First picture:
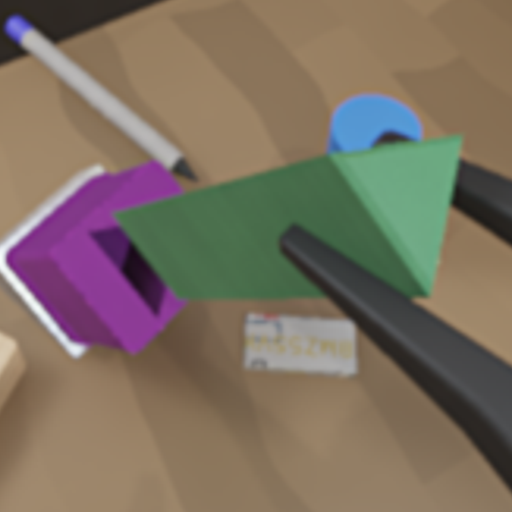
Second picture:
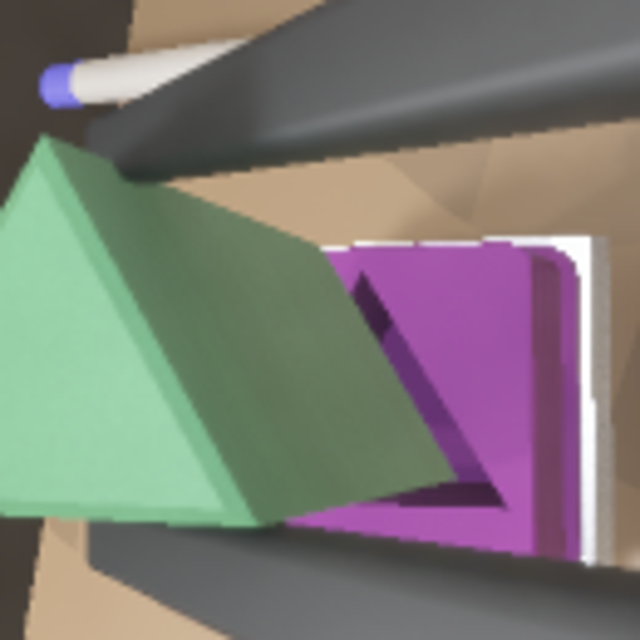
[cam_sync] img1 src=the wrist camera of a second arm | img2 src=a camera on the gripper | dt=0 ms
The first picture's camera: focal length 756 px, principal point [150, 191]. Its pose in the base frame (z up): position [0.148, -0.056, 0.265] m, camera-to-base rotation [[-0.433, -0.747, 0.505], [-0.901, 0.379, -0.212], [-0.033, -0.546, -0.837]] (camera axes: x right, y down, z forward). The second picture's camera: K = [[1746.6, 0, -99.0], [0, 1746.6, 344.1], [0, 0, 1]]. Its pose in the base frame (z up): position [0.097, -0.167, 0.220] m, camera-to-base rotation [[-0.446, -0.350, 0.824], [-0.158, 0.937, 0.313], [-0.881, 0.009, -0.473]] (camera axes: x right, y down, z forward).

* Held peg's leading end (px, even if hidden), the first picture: [165, 236]
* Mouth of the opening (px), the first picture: [145, 254]
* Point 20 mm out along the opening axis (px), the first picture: [174, 252]
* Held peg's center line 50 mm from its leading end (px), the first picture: [260, 220]
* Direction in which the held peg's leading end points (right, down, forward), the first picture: [-0.43, 0.13, 0.89]
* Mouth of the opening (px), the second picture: [364, 426]
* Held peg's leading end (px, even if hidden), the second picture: [322, 398]
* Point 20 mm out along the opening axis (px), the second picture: [333, 434]
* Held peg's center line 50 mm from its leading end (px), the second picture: [214, 394]
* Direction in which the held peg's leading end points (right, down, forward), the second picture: [0.43, 0.03, 0.90]
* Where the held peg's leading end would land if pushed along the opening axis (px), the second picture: [341, 395]
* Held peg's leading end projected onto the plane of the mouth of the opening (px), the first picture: [148, 238]

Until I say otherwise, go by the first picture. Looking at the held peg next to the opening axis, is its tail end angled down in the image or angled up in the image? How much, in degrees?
Up, 1°

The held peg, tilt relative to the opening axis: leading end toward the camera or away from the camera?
Toward

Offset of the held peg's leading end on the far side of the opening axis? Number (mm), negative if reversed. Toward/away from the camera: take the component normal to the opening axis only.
+1.6

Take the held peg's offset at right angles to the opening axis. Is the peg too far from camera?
Yes
